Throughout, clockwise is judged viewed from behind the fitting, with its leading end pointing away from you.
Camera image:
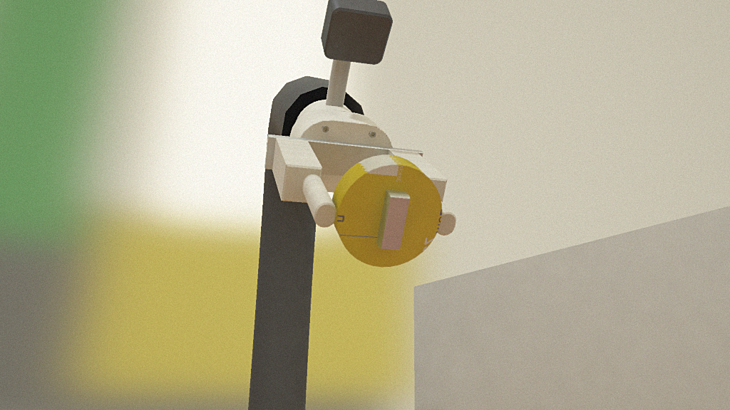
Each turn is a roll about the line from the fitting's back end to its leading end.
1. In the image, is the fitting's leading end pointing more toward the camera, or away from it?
toward
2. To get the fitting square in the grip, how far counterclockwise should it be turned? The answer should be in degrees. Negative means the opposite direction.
0
